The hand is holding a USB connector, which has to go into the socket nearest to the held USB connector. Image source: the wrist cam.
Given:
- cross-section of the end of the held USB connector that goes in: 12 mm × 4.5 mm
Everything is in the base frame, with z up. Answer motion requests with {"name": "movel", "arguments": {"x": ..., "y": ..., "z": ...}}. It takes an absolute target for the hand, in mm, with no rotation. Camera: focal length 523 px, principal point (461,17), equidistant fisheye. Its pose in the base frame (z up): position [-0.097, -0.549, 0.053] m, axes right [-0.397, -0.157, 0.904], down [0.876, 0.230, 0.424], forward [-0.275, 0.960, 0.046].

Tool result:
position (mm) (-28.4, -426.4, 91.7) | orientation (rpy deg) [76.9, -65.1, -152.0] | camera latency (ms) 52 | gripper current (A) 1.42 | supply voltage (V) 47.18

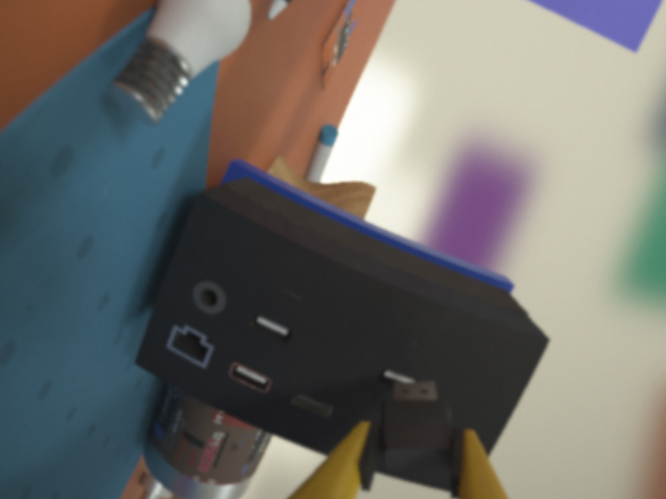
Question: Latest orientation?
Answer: [76.9, -65.1, -152.0]
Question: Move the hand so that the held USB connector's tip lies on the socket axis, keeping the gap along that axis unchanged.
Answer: {"name": "movel", "arguments": {"x": -23.6, "y": -426.4, "z": 89.3}}
